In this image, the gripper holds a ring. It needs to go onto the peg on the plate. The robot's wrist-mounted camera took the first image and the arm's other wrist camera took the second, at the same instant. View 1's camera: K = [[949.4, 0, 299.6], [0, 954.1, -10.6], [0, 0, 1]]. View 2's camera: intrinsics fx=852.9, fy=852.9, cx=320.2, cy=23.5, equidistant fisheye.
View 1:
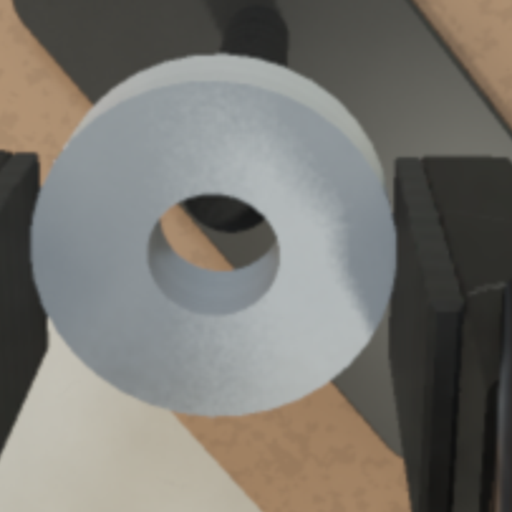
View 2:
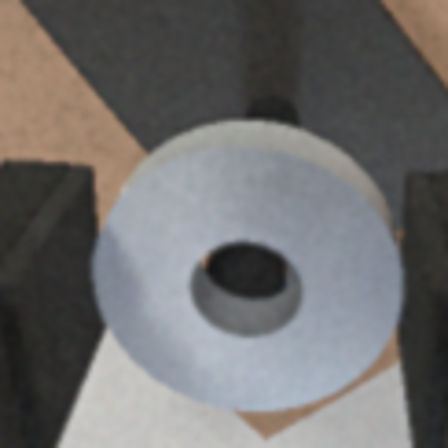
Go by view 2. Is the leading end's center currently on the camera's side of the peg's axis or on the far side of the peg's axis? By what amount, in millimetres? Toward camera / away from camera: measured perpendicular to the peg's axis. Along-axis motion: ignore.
camera's side, 3 mm

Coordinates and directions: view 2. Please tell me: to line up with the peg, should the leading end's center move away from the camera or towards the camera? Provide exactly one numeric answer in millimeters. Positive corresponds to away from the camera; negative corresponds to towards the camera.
+3

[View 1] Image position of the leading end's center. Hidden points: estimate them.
(221, 215)

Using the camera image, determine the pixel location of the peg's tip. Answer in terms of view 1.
(230, 186)

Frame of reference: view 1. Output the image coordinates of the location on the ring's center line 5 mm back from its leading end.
(216, 240)

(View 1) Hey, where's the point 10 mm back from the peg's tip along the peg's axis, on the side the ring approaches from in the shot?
(220, 237)

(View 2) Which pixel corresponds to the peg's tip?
(245, 277)

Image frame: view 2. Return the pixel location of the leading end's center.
(251, 255)

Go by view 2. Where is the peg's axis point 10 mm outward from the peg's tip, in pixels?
(236, 325)

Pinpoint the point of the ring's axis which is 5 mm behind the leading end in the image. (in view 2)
(248, 278)

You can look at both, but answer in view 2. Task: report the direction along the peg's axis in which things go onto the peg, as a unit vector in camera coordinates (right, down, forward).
[0.00, -0.22, 0.97]

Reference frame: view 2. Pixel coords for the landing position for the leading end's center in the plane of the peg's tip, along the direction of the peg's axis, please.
(252, 255)

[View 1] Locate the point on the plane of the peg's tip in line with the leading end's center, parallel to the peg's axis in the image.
(221, 214)
